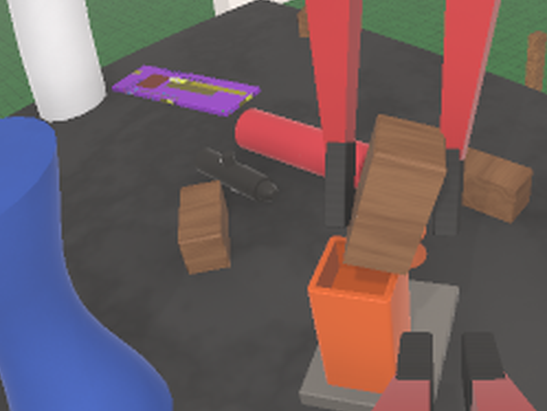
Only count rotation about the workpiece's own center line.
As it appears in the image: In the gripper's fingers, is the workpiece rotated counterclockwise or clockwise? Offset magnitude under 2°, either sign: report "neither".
Counterclockwise

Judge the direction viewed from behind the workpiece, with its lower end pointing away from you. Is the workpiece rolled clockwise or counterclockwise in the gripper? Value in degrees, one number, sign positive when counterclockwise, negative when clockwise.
11.6
